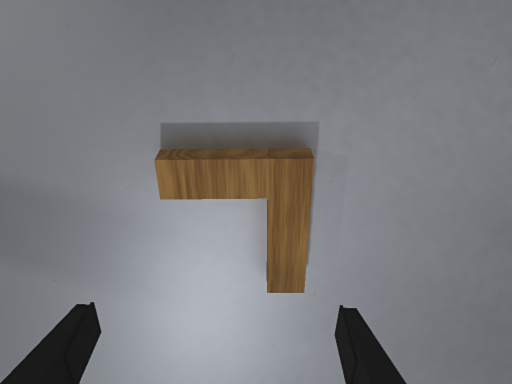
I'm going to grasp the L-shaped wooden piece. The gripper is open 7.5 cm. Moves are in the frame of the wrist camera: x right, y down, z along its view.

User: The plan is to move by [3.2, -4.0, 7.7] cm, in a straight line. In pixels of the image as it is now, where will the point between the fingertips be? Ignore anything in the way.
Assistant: [294, 191]

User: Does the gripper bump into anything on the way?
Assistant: No

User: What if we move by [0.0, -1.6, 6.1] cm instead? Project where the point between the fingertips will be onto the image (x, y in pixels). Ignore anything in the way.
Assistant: [230, 242]
